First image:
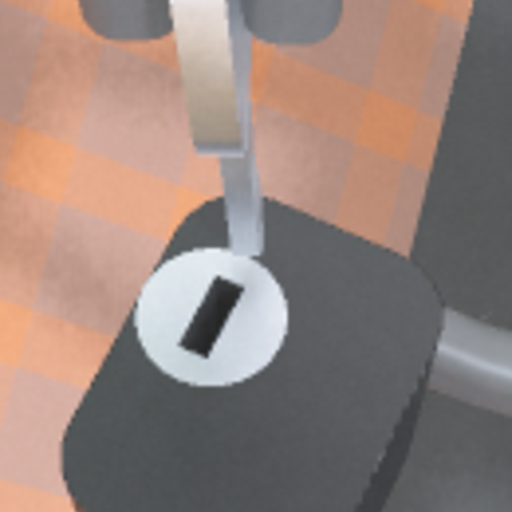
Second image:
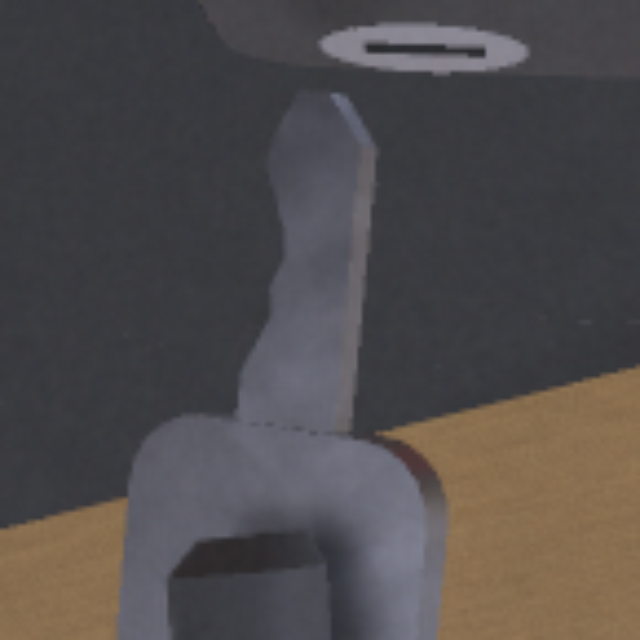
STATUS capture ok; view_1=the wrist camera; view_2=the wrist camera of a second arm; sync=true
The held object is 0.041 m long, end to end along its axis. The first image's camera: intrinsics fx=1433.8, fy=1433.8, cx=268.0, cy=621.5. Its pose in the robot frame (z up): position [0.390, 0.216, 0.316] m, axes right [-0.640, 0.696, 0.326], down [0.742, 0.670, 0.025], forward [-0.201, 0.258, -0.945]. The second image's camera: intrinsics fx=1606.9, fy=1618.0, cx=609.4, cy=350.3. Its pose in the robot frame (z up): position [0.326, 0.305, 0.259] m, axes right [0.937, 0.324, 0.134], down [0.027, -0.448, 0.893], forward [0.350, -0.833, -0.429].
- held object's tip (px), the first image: (250, 243)
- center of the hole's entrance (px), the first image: (211, 316)
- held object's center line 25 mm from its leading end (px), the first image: (222, 16)
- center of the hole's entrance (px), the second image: (425, 49)
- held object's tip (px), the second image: (323, 92)
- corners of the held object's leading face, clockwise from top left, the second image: (299, 89), (329, 91), (346, 96), (317, 93)
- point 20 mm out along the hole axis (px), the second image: (419, 375)
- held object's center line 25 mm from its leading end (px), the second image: (286, 501)
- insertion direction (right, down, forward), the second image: [0.01, -1.00, 0.04]
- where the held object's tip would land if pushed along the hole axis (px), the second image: (324, 42)
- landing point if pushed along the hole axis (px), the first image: (250, 261)
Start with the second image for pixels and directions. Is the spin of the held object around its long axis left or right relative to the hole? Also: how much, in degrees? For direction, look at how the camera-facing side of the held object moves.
left, 24°
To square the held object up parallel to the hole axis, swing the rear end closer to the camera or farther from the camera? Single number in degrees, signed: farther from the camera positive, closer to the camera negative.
-7
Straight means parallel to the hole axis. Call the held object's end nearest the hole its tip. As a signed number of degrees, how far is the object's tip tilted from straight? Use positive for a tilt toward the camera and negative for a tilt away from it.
+7°
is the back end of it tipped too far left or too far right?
left
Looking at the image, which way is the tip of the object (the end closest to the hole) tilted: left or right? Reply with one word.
right
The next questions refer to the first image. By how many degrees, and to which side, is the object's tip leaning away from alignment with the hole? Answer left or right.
4 degrees, right
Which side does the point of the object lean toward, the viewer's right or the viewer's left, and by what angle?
The viewer's right, 4°
